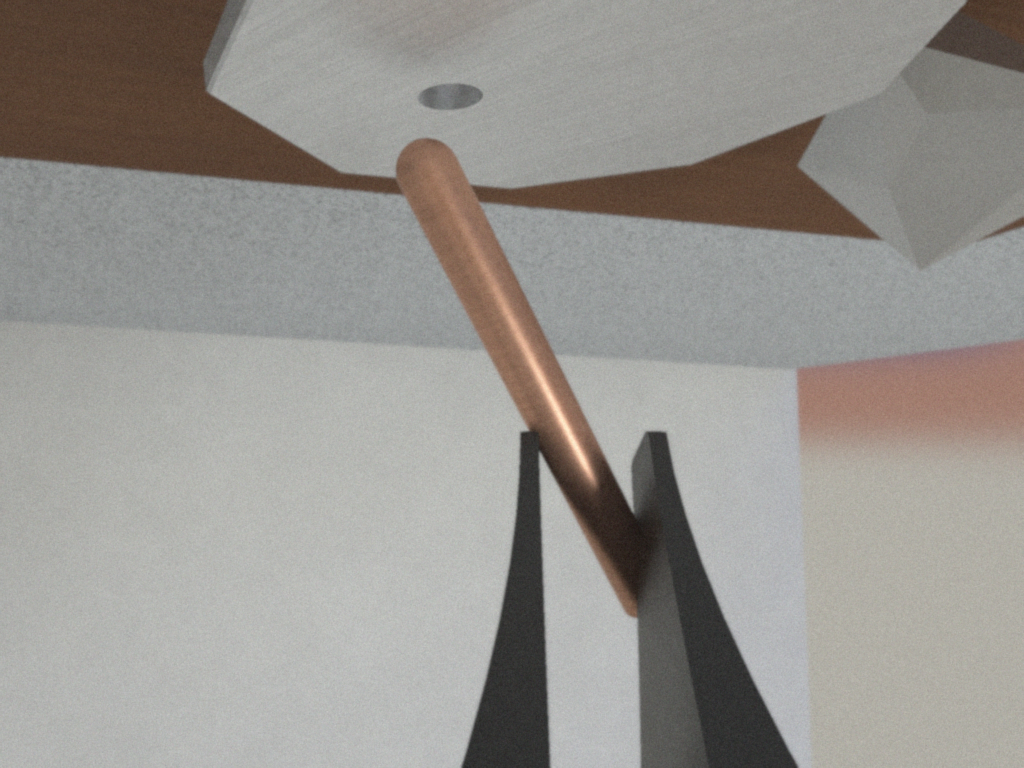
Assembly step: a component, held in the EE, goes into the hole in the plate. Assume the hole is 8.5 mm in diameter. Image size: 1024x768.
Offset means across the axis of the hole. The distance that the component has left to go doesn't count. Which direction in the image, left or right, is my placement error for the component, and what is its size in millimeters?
Left, 5.2 mm

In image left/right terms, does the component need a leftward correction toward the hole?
No

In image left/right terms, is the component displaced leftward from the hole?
Yes

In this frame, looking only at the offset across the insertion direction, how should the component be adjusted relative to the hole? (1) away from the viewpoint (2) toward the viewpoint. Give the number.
1

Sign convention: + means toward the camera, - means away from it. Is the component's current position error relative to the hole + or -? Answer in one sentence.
The error is +.

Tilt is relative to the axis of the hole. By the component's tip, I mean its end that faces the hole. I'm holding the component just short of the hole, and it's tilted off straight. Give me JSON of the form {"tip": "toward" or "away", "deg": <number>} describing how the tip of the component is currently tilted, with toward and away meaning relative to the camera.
{"tip": "toward", "deg": 14}

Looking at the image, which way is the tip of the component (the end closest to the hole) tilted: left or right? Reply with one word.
left

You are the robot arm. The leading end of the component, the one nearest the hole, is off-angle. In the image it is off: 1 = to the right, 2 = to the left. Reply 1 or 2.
2

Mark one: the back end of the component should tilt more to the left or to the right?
left
